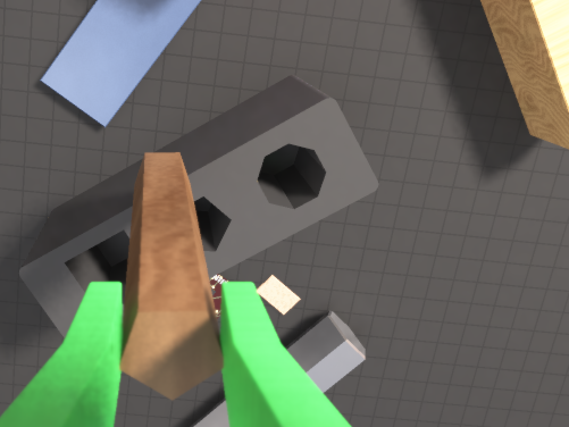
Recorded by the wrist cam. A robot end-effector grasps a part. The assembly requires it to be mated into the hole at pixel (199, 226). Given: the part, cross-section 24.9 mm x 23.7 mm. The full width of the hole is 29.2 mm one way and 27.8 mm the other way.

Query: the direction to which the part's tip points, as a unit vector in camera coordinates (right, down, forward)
[-0.04, -0.25, 0.97]
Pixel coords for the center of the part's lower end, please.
(162, 175)
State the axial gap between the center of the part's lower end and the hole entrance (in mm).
10.5 mm
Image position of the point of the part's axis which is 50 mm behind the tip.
(165, 222)
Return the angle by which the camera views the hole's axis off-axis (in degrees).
24°
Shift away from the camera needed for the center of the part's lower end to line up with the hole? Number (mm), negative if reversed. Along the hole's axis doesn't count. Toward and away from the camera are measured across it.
30.4
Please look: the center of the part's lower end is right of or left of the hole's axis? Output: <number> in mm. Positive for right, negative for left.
-15.5
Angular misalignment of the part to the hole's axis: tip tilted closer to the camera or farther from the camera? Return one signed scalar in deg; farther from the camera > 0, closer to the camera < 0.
-1
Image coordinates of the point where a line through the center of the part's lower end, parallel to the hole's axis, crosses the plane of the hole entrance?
(162, 168)
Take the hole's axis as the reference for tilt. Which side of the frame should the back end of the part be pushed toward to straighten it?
Left
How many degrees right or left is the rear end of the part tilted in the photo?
2° right.
